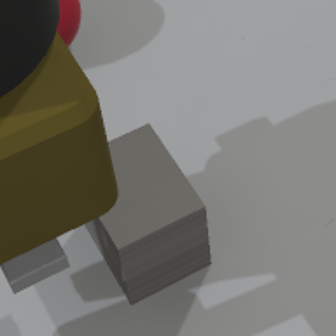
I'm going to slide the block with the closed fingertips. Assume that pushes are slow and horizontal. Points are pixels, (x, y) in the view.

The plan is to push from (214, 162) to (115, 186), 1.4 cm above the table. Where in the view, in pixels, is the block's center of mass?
(140, 213)

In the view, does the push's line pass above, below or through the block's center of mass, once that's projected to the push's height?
Above it

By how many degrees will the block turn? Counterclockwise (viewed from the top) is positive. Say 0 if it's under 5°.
39
